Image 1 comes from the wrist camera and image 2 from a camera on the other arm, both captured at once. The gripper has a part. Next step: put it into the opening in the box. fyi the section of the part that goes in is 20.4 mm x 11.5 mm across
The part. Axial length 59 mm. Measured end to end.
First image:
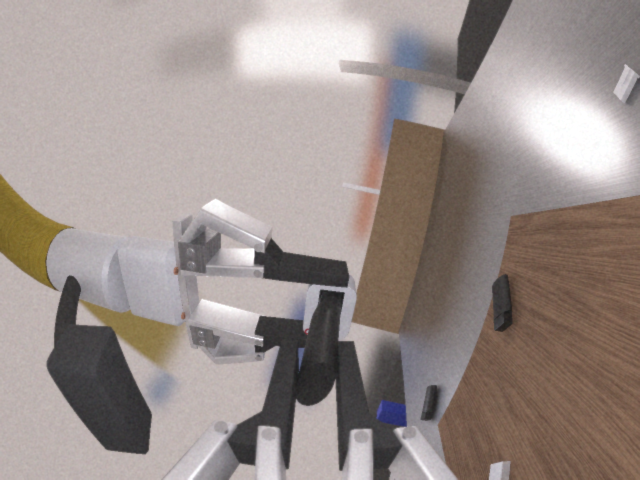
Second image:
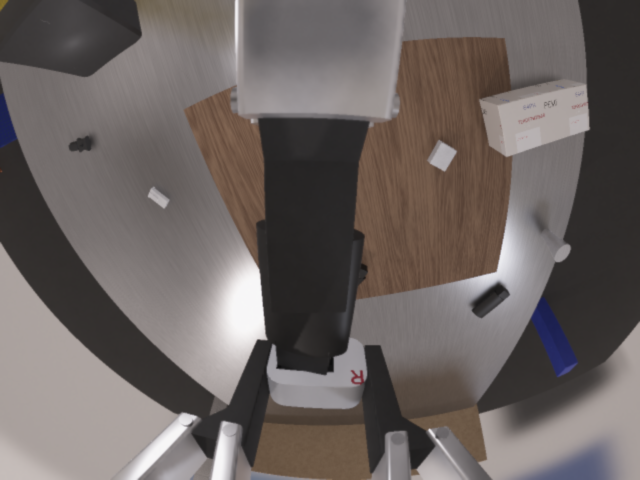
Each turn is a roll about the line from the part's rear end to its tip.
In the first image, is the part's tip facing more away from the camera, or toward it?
Away
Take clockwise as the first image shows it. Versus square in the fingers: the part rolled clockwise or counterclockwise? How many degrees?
Clockwise, 16°
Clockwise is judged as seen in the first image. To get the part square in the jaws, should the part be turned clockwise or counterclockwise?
Counterclockwise
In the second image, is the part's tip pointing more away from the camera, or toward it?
Away
